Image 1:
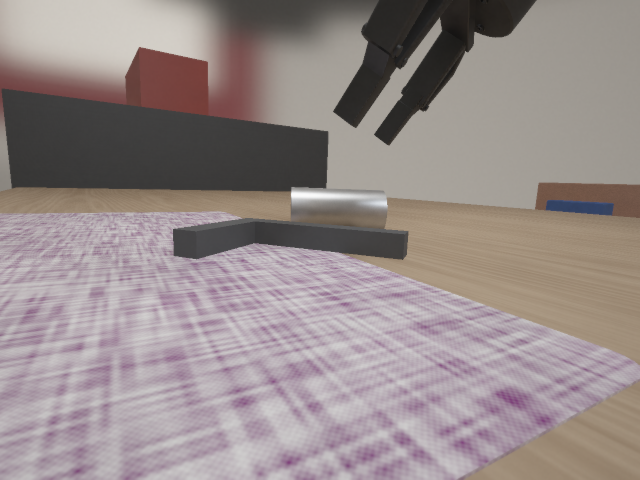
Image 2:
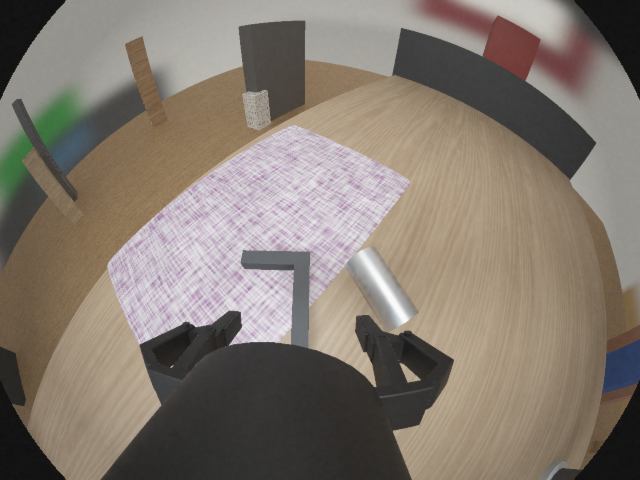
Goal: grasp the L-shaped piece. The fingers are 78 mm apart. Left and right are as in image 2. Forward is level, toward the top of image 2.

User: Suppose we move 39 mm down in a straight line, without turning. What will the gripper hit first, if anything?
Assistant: Nothing
